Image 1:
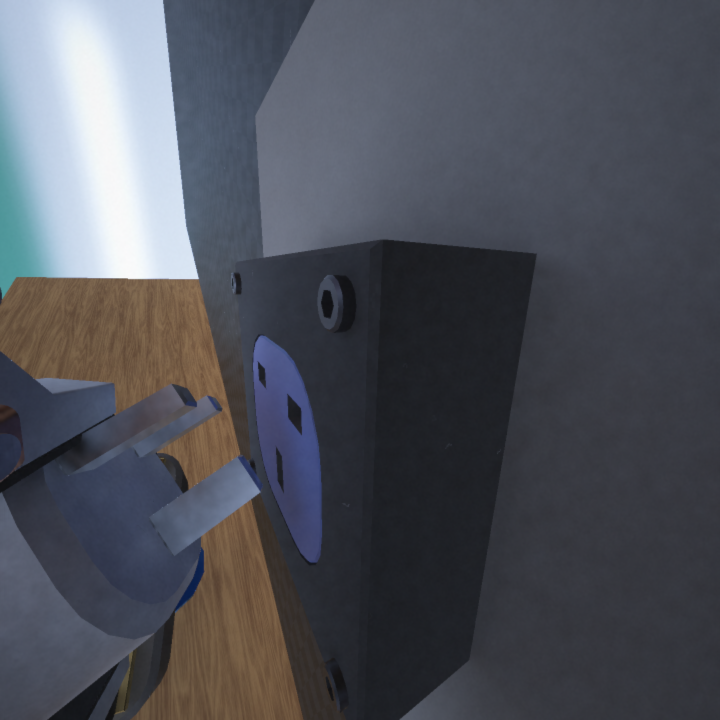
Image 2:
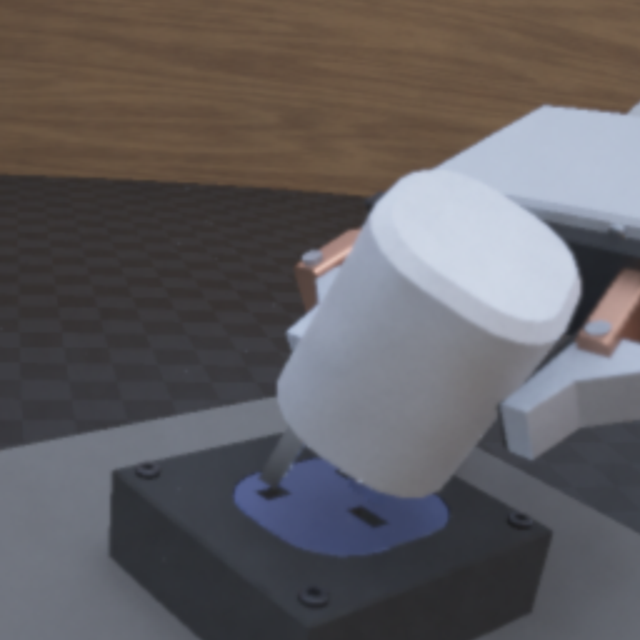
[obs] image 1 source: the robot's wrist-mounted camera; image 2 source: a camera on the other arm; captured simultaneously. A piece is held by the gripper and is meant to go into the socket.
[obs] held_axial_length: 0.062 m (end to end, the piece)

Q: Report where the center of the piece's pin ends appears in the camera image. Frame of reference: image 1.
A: (231, 439)
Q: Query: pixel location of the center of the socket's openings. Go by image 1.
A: (277, 436)
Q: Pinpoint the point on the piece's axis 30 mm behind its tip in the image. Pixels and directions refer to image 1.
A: (66, 548)
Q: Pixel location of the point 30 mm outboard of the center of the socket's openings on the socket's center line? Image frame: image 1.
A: (77, 483)
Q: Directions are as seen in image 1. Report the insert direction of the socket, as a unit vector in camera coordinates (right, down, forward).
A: [0.87, -0.11, 0.49]
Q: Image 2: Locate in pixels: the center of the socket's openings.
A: (343, 501)
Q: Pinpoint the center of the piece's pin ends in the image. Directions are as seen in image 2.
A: (335, 471)
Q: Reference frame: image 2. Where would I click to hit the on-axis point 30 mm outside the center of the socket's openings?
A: (364, 365)
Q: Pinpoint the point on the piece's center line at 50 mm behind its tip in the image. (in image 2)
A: (454, 291)
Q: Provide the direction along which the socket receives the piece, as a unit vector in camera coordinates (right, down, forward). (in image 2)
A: [-0.15, 0.90, 0.41]
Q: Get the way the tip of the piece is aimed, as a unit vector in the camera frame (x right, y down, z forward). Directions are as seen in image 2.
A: [-0.43, 0.62, 0.66]
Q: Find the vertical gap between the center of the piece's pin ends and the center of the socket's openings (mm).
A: 8.1 mm
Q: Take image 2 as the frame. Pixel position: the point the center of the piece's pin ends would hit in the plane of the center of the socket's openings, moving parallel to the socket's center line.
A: (329, 506)
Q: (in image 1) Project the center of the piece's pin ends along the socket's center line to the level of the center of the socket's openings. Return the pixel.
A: (272, 429)
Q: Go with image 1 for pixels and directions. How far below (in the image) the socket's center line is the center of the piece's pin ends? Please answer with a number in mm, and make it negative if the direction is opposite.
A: -1.5
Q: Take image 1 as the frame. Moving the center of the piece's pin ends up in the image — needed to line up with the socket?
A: no
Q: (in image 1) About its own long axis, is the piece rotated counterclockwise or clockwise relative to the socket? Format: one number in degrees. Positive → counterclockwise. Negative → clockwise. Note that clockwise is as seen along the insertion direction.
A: +30
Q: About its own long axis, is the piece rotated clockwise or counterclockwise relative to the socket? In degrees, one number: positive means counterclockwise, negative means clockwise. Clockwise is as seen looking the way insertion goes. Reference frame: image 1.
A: +30
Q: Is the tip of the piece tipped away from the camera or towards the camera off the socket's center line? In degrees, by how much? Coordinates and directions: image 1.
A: towards, 15 degrees
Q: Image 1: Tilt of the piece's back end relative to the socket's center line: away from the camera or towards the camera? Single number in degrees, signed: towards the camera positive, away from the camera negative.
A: -15
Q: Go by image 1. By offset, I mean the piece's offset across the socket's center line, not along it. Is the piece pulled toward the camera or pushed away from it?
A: pushed
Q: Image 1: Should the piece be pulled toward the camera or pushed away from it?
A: pulled
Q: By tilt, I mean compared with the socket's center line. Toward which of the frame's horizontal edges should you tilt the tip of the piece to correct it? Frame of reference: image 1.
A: Toward the bottom edge
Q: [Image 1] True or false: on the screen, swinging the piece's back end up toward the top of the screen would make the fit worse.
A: False
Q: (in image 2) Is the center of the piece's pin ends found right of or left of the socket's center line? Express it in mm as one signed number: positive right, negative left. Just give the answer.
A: -2.5
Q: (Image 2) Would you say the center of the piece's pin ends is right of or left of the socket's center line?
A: left
